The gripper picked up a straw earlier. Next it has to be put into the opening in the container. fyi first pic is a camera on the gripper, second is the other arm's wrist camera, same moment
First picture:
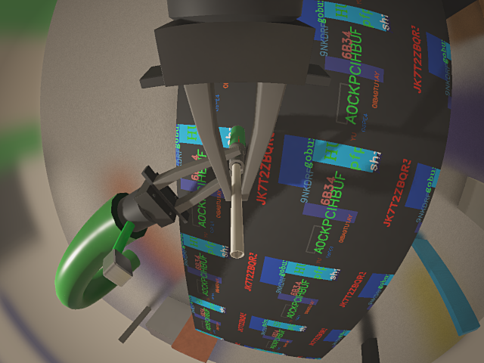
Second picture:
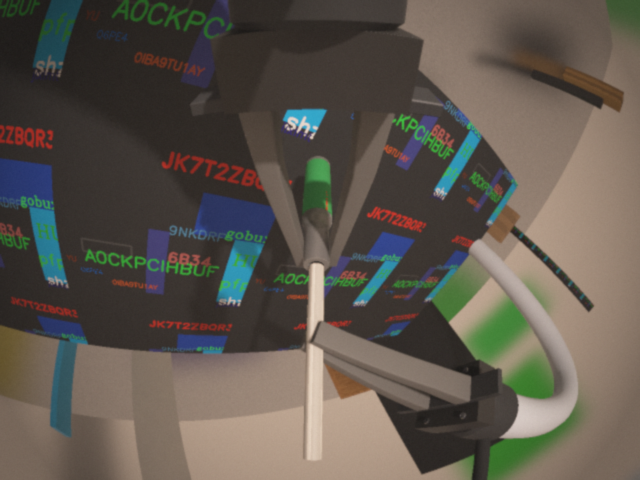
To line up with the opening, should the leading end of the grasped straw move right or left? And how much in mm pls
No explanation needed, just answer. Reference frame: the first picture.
0.4 mm right
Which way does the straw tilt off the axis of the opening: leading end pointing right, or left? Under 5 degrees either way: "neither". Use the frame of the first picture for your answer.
neither
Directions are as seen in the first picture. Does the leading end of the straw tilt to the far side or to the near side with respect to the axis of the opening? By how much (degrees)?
0 degrees
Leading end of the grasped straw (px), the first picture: [236, 166]
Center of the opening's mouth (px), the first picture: [236, 166]
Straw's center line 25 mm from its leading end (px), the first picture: [236, 179]
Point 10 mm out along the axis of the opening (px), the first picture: [236, 170]
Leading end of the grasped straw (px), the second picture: [316, 267]
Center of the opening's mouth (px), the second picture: [316, 265]
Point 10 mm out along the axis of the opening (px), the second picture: [315, 278]
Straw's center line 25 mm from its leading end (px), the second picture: [315, 302]
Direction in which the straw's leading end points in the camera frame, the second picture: [0.01, -0.78, 0.62]
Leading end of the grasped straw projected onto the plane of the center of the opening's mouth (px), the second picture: [316, 265]
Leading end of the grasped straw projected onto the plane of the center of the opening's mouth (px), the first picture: [236, 166]
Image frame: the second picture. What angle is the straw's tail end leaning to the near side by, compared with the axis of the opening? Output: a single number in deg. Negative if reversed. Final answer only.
-1
